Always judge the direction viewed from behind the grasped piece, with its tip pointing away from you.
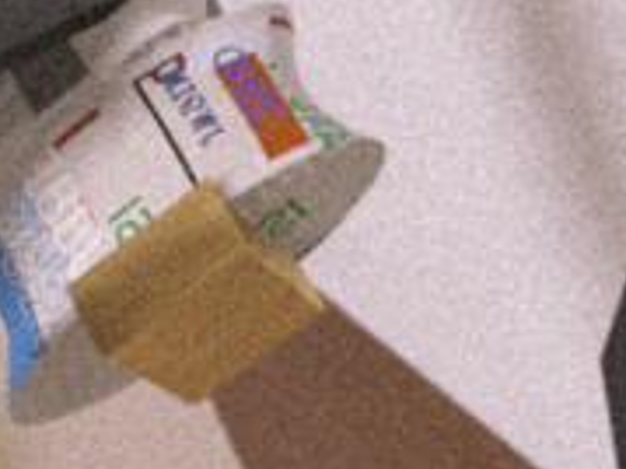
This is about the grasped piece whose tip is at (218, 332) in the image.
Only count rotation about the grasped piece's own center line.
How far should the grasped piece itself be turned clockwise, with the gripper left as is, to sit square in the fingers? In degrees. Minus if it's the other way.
-20
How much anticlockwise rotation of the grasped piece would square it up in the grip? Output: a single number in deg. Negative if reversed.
20
